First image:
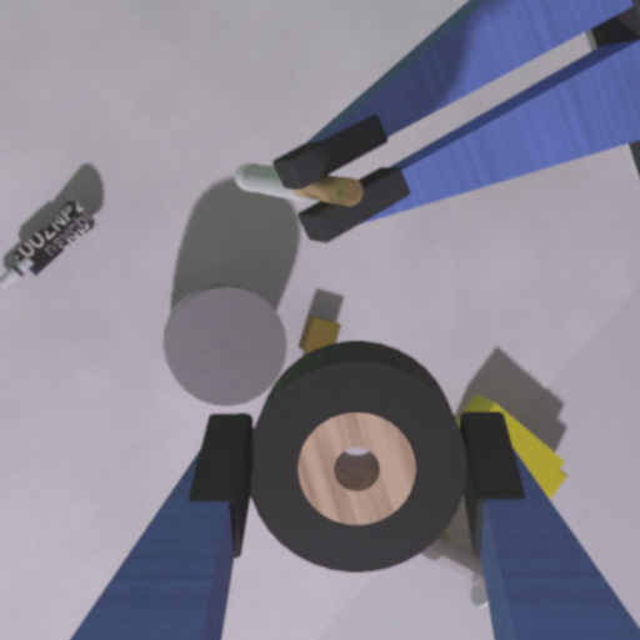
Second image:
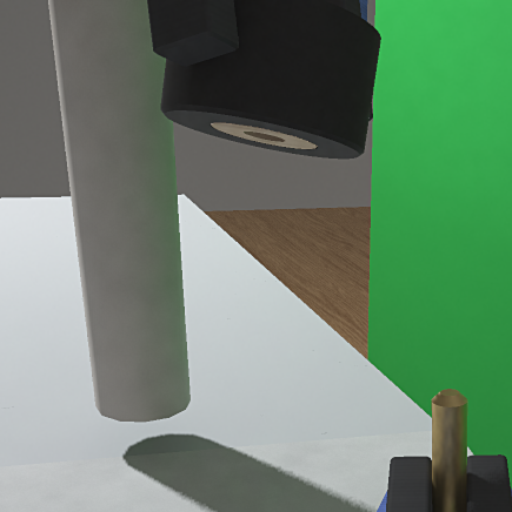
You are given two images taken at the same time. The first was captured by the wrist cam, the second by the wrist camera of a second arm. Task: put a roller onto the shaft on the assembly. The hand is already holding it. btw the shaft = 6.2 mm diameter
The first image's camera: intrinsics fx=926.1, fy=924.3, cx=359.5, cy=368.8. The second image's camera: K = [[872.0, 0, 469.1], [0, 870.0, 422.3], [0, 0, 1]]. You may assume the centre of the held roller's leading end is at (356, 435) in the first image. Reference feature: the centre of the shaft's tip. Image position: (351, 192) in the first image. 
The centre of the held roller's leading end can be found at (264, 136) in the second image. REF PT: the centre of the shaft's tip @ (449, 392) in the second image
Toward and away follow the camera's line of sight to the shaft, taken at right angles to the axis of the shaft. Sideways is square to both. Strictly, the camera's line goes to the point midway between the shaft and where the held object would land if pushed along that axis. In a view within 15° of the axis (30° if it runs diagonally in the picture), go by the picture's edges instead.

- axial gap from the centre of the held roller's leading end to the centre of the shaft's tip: 38.4 mm
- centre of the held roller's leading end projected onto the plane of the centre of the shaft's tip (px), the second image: (280, 338)
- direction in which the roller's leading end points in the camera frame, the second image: [-0.17, 0.98, 0.14]
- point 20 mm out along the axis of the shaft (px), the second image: (450, 276)
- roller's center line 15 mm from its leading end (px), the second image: (276, 50)
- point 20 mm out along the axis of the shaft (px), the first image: (382, 196)
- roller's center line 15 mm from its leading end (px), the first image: (356, 459)
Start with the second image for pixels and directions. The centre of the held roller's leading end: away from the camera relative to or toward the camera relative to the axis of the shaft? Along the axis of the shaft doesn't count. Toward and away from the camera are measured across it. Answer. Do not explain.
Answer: away
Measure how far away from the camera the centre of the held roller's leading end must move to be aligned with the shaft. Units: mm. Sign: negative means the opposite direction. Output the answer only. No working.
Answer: -31.9
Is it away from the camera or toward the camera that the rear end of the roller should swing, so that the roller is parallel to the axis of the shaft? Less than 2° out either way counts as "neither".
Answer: toward
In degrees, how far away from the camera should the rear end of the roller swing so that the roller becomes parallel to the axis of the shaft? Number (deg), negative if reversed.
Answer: -14
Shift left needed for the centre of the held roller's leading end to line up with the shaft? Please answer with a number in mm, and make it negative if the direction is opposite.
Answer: -30.2
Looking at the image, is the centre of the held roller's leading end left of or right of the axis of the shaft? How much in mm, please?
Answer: left, 30.2 mm
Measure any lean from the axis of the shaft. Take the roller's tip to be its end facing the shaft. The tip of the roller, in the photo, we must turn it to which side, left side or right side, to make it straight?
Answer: right
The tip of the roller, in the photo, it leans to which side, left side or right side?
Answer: left
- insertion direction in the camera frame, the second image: [-0.01, 0.91, 0.40]
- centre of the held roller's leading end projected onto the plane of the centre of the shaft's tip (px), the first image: (303, 386)
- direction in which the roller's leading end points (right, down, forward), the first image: [-0.01, -0.20, 0.98]
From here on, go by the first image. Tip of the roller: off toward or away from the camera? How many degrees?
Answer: Away, 17°
